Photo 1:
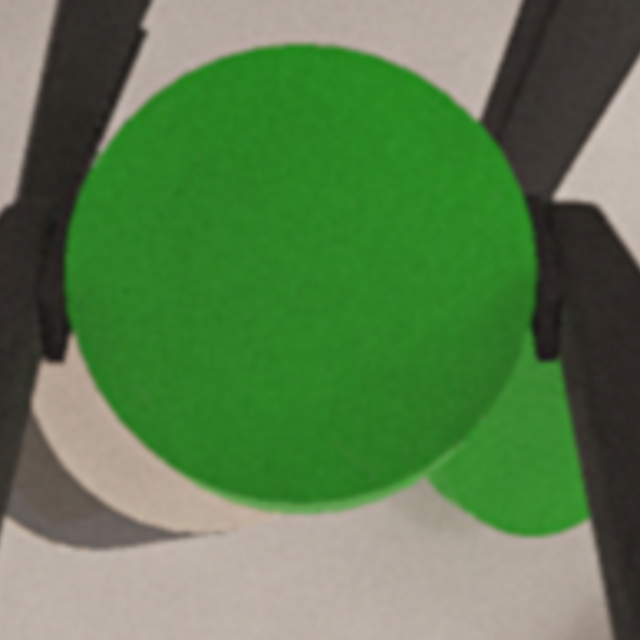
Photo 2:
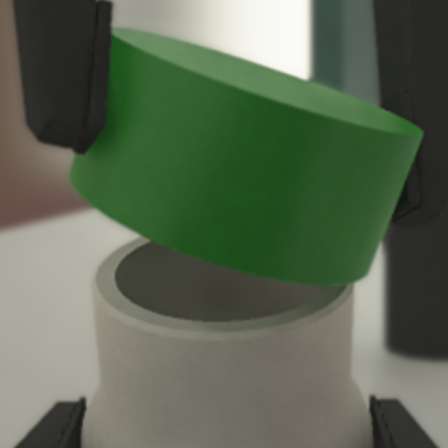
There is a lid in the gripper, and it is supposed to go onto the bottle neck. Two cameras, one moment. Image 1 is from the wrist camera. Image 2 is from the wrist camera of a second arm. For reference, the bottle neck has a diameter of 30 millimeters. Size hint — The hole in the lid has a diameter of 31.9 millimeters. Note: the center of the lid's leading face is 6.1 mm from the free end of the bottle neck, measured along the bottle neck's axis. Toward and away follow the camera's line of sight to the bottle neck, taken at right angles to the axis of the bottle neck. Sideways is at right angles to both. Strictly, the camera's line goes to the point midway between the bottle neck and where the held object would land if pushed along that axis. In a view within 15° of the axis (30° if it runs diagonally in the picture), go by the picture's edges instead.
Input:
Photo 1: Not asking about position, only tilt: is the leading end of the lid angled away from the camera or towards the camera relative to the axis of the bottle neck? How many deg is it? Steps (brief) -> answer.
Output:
Leading end at [304, 304]
10 mm back along its center line: [302, 282]
If it were straight, that would be at [347, 283]
The difference has a component of 36.3 px towards the camera
At about 11.83 px/mm, that's 36.3 / 11.83 = 3.1 mm
Its back end leans asin(3.1 / 10) = 18° that way, so its leading end points away from the camera
Answer: away, 18°
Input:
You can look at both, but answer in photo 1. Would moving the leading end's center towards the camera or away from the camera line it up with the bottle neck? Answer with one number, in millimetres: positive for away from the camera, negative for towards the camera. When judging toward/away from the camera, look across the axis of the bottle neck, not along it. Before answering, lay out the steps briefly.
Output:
Photo 1: leading end at [304, 304], bottle neck at [283, 310]
Photo 2: leading end at [221, 218], bottle neck at [222, 269]
Let g be the gap along the axis, d the offset away from photo 1's camera, and s the offset downward in photo 1
s ≈ 0.4 mm
In photo 1 it looks 1.8 mm out along the axis: 0.36 g + 0.93 d = 1.8
In photo 2 it looks 5.7 mm out along the axis: 0.9 g - 0.31 d + 0.3 s = 5.7
Solving: g = 6.1 mm, d = -0.4 mm
Answer: 0.4
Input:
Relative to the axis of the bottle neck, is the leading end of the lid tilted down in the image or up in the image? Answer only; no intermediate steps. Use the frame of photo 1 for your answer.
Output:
down
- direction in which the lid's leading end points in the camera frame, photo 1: [-0.02, 0.19, 0.98]
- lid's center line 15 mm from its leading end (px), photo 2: [264, 89]
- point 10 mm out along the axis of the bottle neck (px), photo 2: [220, 186]
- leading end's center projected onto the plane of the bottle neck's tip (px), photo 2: [222, 267]
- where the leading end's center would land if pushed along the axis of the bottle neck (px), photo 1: [281, 316]
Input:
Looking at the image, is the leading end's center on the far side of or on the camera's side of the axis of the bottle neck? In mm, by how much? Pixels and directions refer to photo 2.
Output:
far side, 0.6 mm
